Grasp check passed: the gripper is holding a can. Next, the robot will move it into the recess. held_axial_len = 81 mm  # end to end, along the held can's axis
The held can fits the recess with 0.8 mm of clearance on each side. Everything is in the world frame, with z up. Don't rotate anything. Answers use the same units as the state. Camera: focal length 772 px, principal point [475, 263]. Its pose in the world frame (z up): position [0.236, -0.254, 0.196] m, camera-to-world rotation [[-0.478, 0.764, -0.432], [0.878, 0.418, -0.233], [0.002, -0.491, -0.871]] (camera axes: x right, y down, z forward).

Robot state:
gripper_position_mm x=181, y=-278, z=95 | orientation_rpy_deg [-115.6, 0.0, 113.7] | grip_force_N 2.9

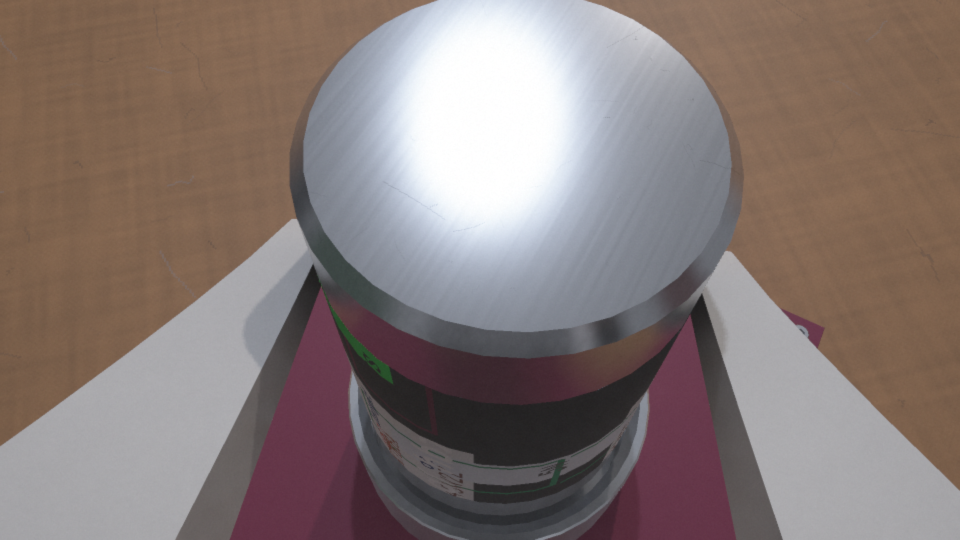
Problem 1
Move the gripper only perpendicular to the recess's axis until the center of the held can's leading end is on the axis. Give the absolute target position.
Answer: x=181, y=-278, z=95
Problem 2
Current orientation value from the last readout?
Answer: [-115.6, 0.0, 113.7]
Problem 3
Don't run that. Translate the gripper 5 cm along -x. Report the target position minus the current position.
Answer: x=-50, y=0, z=0
